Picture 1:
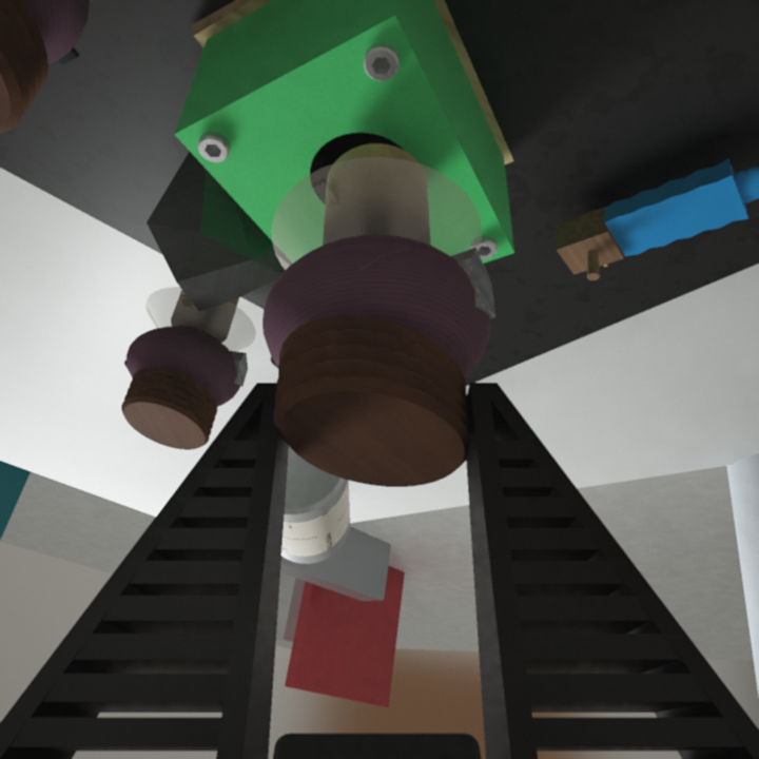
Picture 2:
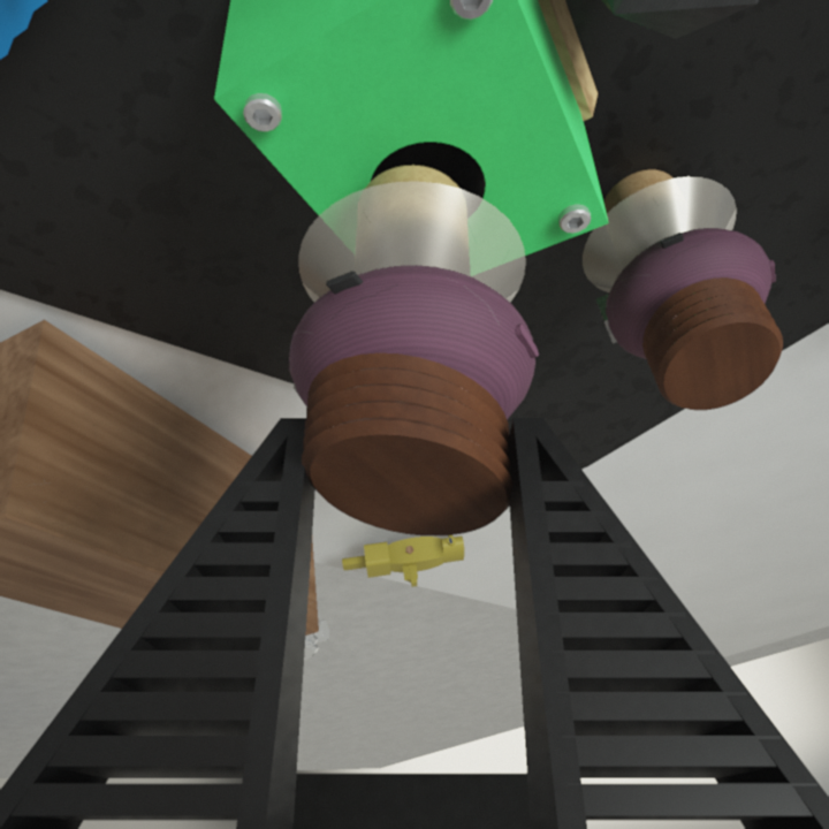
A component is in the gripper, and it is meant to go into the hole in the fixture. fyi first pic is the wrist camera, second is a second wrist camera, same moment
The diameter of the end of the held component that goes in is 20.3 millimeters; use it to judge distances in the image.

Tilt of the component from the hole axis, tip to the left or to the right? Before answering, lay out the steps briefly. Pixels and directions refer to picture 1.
Tip at (376, 183)
50 mm back along its center line: (376, 397)
If it were straight, that would be at (364, 393)
The difference has a component of 12.3 px to the right
At about 6.25 px/mm, that's 12.3 / 6.25 = 2.0 mm
Its back end leans asin(2.0 / 50) = 2° that way, so its tip points to the left
Final answer: left
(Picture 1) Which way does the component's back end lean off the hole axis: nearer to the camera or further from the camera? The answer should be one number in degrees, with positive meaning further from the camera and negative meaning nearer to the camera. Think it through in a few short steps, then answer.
Tip at (376, 183)
50 mm back along its center line: (376, 397)
If it were straight, that would be at (364, 393)
The difference has a component of 3.7 px further from the camera
At about 3.28 px/mm, that's 3.7 / 3.28 = 1.1 mm
Its back end leans asin(1.1 / 50) = 1° that way, so its tip points nearer to the camera
Final answer: 1
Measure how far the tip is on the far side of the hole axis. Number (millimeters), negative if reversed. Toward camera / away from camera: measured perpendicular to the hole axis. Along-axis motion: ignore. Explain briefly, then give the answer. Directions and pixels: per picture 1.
Picture 1: tip at (376, 183), hole at (362, 178)
Picture 2: tip at (412, 208), hole at (427, 190)
Let g be the gap along the axis, d the offset away from picture 1's camera, and s the offset to the right in picture 1
s ≈ 2.9 mm
In picture 1 it looks 0.7 mm out along the axis: 0.63 g + 0.77 d - 0.01 s = 0.7
In picture 2 it looks 2.9 mm out along the axis: 0.67 g - 0.74 d - 0.1 s = 2.9
Solving: g = 3.1 mm, d = -1.5 mm
Final answer: -1.5
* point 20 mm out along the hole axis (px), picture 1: (357, 248)
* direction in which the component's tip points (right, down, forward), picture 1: [0.00, -0.85, 0.52]
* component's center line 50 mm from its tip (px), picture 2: (412, 440)
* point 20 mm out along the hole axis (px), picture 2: (433, 271)
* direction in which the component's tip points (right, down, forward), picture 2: [0.00, -0.85, 0.52]
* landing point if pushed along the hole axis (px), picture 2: (411, 196)
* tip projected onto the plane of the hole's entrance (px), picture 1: (377, 173)
